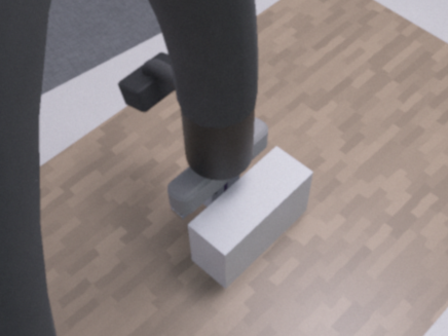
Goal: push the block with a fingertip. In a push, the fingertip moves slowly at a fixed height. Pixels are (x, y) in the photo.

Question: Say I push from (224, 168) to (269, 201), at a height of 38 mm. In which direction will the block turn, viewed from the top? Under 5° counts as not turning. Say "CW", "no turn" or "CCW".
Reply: CW
